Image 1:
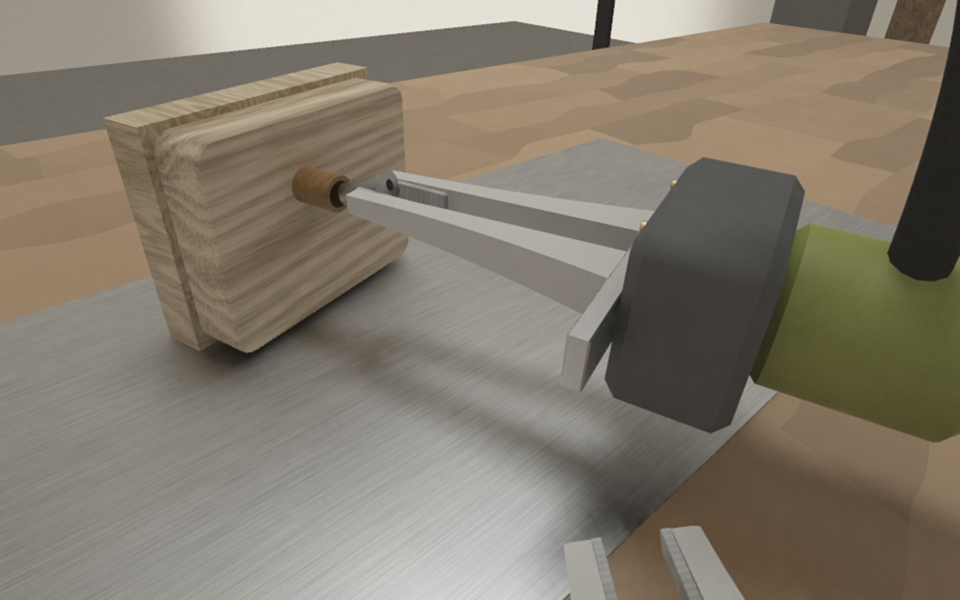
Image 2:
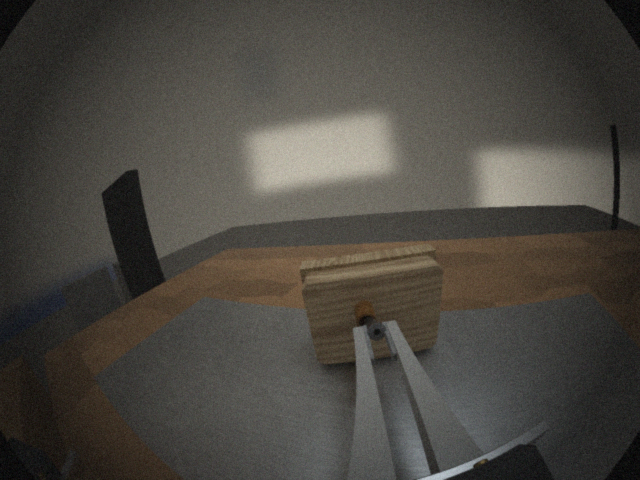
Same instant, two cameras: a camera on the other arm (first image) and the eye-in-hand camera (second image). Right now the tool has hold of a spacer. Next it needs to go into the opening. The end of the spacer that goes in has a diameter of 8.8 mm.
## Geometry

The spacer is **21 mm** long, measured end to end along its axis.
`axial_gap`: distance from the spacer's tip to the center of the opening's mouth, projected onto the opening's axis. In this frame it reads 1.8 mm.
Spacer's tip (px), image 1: (346, 194)
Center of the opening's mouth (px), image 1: (339, 194)
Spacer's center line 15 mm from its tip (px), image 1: (377, 187)
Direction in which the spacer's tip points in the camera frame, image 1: [-0.87, 0.08, 0.48]
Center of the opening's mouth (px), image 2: (366, 321)
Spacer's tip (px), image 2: (369, 323)
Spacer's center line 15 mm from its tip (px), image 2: (374, 329)
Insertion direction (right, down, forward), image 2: [0.05, -0.27, 0.96]
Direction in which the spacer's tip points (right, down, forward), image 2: [-0.02, 0.09, 1.00]
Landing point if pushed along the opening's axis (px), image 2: (369, 321)
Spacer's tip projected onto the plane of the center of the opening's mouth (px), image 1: (342, 193)

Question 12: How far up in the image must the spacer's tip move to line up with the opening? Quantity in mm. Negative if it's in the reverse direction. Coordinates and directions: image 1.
-0.6

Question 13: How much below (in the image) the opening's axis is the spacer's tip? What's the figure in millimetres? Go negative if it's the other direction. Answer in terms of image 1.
-0.6

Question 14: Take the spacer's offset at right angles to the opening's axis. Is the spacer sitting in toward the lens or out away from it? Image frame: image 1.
out

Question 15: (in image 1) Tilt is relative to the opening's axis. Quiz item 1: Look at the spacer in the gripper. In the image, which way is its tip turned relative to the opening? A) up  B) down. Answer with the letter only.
B

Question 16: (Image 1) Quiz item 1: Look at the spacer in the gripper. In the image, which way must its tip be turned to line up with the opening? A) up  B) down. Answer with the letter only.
A

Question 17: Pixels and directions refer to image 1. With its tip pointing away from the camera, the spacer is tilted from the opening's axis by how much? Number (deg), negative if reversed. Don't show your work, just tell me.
3

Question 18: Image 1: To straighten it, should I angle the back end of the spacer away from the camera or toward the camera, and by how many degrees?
Away from the camera, 3 degrees
